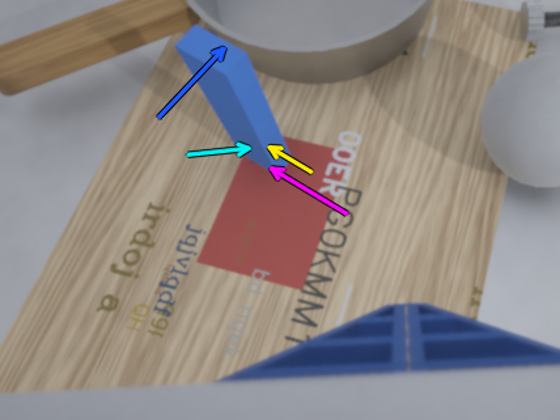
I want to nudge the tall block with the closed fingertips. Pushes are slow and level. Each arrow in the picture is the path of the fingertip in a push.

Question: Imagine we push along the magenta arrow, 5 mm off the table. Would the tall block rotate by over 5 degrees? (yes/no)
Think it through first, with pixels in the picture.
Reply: The push goes from (346, 213) to (271, 168).
In the picture, it goes mostly left.
The center of mass is at (242, 110). Projected to the push's height, it's at (263, 151).
The push's line passes below the center of mass.
Pushing left, below the center of mass, turns it clockwise.
Answer: yes
